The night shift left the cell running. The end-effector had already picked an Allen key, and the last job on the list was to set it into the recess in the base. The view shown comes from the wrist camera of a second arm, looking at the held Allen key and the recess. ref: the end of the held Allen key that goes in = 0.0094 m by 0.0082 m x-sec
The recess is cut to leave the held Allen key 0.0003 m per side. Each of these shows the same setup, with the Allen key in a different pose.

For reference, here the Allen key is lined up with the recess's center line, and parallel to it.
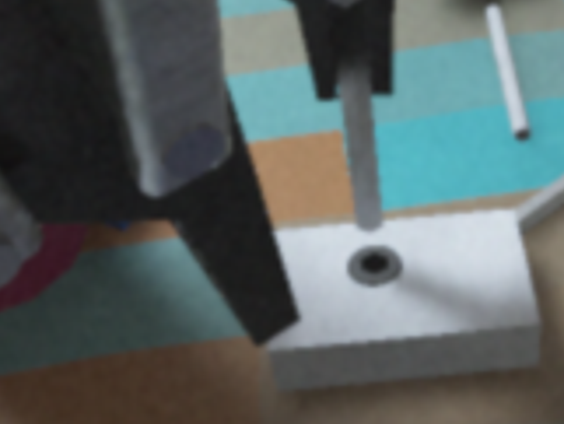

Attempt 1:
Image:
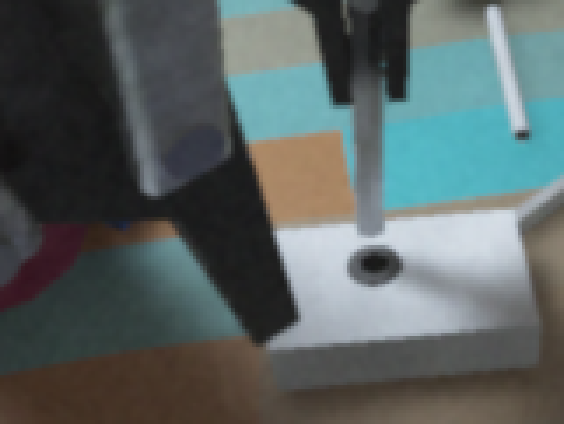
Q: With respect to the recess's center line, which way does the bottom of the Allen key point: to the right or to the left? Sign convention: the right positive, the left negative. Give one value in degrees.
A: -3.6
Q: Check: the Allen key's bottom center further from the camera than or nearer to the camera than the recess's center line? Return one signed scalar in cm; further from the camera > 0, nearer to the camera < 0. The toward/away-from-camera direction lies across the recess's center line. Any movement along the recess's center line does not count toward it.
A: +0.36
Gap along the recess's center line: 1.06 cm

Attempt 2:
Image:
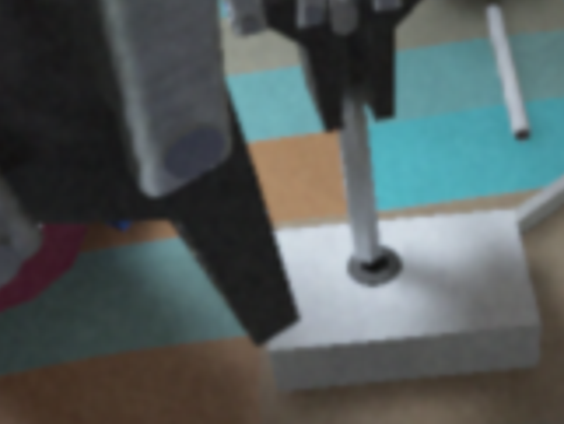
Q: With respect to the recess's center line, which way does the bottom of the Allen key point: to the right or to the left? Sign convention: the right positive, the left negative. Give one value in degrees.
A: +0.2
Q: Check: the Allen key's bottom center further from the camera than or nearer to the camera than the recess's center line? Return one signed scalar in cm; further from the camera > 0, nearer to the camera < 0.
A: +0.27
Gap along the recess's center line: 0.12 cm

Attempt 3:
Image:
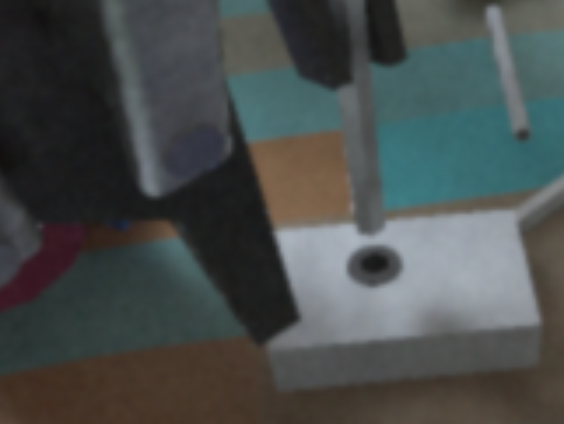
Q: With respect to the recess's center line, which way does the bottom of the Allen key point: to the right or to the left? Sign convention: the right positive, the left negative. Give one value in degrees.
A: +0.2
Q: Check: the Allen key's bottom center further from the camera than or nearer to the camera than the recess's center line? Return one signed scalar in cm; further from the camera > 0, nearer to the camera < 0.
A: -1.27
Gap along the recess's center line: 2.72 cm

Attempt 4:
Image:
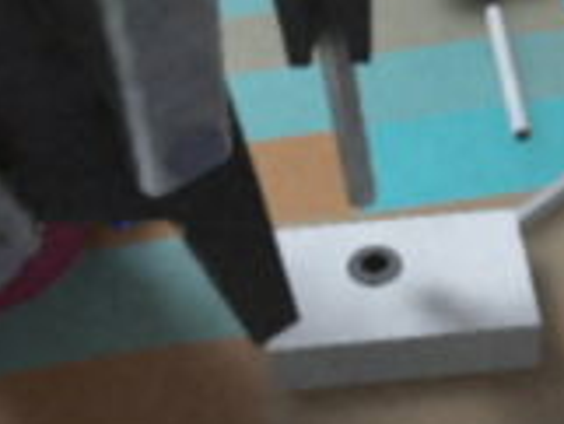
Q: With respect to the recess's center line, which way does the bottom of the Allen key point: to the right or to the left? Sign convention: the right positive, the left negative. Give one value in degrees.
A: +3.1
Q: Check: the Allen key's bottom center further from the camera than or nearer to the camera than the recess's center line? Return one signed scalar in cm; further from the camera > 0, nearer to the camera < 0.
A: -0.30
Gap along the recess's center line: 2.87 cm

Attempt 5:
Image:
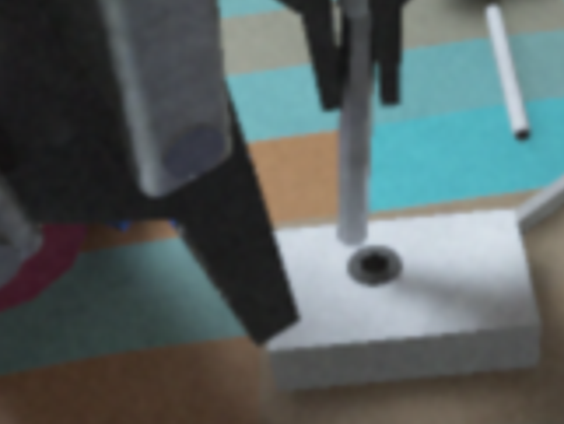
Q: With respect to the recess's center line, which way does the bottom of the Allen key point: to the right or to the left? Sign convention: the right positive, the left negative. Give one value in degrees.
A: -6.8
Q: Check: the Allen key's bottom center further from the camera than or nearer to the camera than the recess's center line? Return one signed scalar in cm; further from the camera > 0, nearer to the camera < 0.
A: +0.13
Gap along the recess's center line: 0.99 cm
